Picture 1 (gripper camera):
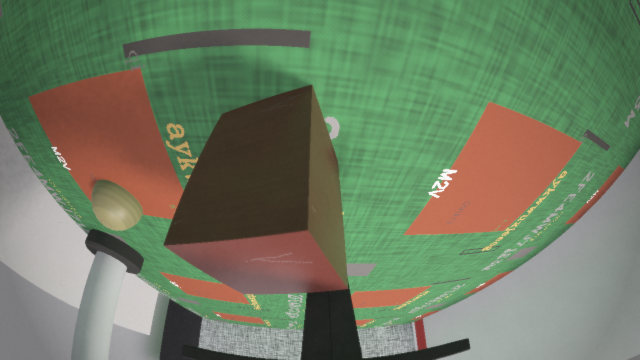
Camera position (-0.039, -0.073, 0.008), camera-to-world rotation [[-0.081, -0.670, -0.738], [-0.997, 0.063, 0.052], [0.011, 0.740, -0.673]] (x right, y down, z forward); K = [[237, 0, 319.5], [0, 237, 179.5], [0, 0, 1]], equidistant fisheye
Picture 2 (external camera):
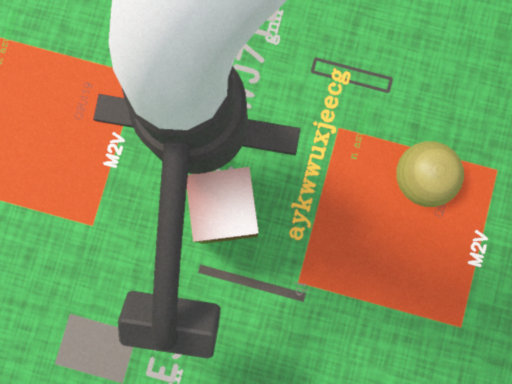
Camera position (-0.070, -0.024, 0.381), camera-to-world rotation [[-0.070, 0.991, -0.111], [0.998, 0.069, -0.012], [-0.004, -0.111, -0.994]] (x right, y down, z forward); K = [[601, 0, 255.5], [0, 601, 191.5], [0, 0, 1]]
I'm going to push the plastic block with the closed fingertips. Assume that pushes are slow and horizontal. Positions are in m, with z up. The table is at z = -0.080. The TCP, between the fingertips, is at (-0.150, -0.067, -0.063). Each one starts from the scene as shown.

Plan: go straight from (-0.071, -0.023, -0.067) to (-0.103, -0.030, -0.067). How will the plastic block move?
It slides, and turns counterclockwise by about 35° (seen from above).

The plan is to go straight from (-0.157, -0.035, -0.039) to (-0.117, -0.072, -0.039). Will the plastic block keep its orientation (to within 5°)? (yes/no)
no

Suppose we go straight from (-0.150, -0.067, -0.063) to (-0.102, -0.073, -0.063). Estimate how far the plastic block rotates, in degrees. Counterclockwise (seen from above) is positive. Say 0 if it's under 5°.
45

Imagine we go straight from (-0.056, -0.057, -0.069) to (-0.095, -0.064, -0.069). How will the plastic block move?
It slides, and turns clockwise by about 30° (seen from above).

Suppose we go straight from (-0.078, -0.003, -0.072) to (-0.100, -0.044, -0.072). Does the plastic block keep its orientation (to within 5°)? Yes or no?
No

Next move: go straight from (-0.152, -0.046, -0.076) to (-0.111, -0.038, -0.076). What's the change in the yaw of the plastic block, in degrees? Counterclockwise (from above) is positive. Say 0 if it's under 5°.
-29

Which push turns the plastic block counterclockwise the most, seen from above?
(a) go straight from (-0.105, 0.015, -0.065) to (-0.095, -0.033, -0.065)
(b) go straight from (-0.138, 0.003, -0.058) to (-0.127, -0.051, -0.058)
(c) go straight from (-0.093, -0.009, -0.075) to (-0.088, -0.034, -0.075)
(b)
